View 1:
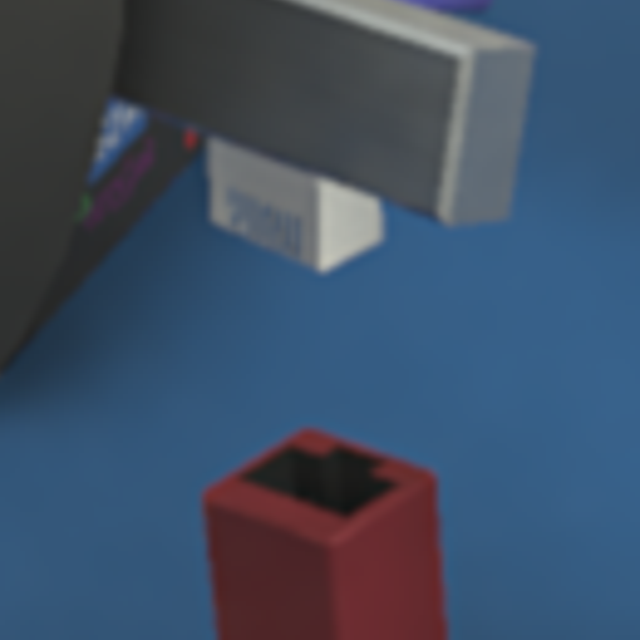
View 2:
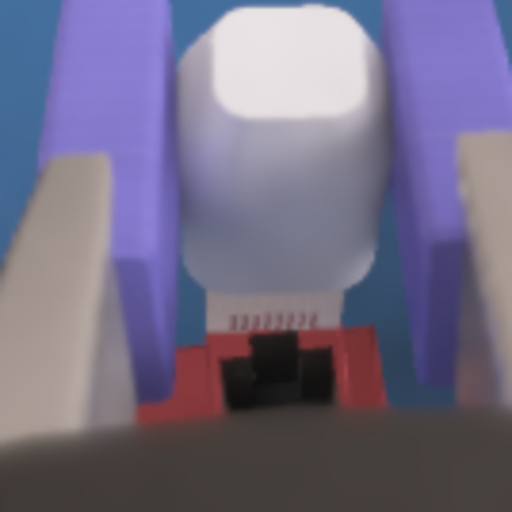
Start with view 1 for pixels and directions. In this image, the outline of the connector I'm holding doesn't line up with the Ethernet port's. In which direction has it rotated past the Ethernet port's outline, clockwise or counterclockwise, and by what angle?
Clockwise, 3°.
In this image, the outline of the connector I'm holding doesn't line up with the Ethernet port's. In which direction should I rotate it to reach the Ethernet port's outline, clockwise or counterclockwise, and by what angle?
Counterclockwise, 3°.
